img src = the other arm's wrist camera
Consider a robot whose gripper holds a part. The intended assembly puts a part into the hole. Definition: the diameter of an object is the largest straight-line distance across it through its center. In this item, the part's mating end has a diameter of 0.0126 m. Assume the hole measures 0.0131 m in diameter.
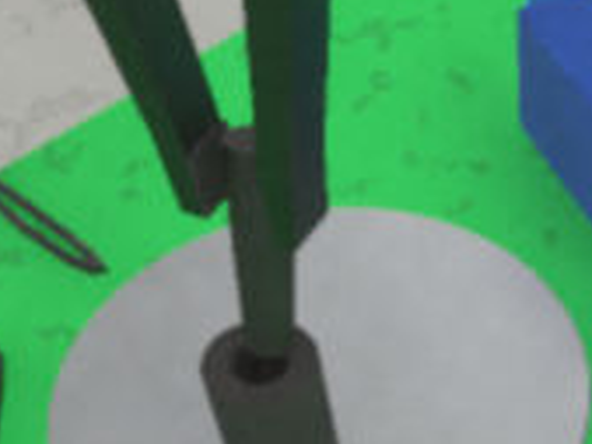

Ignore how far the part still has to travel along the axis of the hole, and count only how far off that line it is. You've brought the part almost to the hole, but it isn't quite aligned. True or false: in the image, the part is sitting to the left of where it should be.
False
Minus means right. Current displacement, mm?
-3.0 mm
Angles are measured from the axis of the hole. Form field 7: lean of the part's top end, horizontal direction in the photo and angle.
Right, 9.2°
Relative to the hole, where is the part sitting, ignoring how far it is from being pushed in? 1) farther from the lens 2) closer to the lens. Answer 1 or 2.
1
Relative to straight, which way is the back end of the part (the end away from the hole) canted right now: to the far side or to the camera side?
Far side
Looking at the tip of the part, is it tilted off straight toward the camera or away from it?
Toward
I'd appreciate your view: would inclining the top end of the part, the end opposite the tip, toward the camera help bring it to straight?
Yes
